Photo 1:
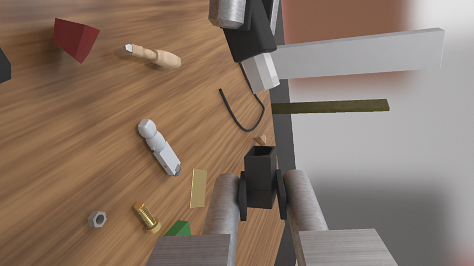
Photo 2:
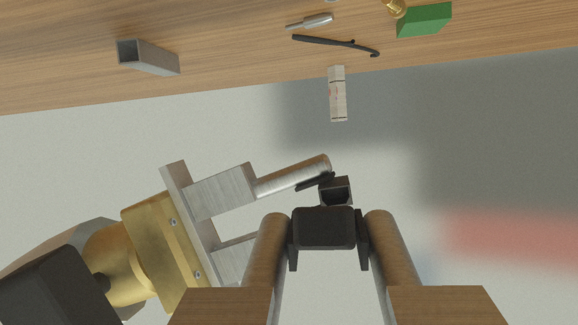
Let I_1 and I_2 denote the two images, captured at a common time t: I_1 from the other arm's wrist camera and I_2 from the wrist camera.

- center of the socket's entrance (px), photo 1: (260, 150)
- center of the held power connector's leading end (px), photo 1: (268, 88)
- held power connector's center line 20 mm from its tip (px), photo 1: (251, 40)
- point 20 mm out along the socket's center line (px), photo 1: (259, 106)
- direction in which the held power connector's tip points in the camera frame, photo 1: [0.34, 0.93, 0.16]
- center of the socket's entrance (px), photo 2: (335, 196)
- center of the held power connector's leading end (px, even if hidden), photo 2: (331, 222)
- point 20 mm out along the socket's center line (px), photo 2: (335, 207)
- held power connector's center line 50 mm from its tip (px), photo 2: (322, 228)
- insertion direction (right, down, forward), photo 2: [0.11, -0.17, 0.98]
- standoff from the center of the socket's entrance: 27.4 mm
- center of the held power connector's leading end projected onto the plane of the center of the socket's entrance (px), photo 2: (331, 205)
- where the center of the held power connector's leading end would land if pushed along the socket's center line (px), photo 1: (269, 152)

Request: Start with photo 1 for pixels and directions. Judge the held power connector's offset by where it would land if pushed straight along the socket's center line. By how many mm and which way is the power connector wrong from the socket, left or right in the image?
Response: 3.8 mm right

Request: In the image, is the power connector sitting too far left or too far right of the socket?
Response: Right

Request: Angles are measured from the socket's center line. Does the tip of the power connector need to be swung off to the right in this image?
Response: No.

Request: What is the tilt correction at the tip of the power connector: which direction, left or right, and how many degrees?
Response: Left, 17.0°

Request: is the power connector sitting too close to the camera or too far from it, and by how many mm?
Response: too close to the camera, 3.4 mm

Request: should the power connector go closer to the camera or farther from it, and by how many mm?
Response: farther from the camera, 3.4 mm

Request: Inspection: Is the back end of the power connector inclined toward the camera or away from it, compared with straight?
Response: The back end is inclined 2.8° away from the camera.

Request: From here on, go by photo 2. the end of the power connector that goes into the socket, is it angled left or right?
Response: right

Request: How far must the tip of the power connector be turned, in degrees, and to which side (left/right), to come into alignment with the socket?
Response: 2.8 degrees, left
